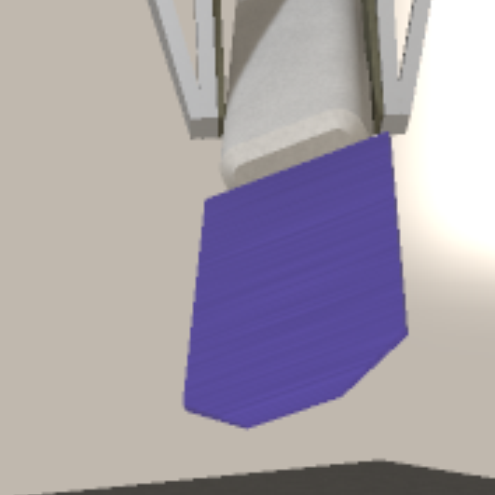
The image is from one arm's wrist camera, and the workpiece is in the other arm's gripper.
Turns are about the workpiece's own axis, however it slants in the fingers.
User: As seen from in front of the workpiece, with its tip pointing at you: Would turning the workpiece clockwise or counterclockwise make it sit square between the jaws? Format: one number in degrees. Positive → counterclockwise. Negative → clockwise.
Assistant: -23.5
